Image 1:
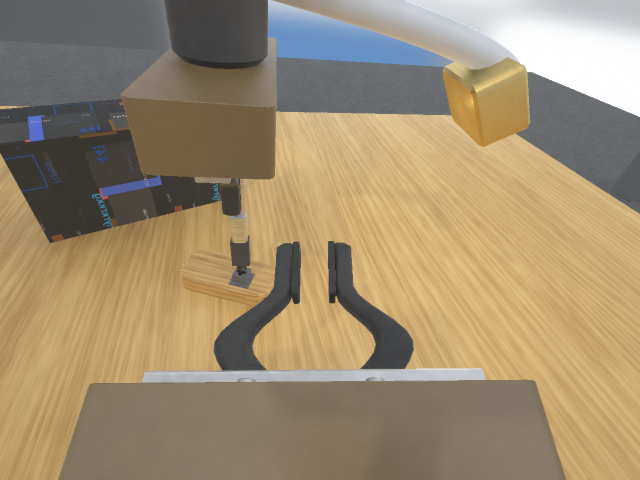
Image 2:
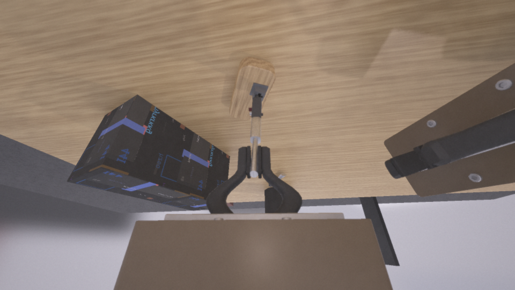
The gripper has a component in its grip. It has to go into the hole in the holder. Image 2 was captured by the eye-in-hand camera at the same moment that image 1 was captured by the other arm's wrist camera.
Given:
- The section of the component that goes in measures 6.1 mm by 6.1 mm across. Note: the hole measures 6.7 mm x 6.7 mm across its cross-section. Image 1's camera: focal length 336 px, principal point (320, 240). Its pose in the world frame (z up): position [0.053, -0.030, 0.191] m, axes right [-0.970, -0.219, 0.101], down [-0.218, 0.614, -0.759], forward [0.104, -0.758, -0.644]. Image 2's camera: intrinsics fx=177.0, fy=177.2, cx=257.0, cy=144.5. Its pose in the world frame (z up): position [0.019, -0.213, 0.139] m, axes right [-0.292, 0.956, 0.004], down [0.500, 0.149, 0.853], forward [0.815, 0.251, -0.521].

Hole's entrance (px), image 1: (241, 271)
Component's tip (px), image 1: (242, 268)
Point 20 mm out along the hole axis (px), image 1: (240, 250)
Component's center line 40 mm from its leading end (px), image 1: (238, 220)
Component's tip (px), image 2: (257, 97)
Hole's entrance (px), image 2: (258, 96)
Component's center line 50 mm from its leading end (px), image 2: (255, 147)
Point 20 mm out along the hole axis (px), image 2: (259, 113)
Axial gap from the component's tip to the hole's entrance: 2.0 mm
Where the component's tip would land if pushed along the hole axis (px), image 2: (257, 96)
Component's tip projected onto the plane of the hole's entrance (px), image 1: (242, 270)
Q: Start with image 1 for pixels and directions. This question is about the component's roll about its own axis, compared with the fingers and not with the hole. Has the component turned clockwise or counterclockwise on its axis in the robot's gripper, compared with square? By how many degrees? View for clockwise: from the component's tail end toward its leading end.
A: Unclear from this view: somewhere between 15° clockwise and 19° counterclockwise. I'd look again from closer, or from another side.
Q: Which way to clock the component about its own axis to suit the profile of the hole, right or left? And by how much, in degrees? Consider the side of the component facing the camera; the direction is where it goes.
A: Can't tell exactly from this view: probably between 30° left and 4° right. A closer look or another angle would help.
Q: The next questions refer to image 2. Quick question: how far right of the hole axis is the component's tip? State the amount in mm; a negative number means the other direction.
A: -1.2
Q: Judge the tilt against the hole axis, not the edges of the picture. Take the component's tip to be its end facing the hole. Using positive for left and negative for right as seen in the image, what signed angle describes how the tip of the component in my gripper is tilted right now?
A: -2°
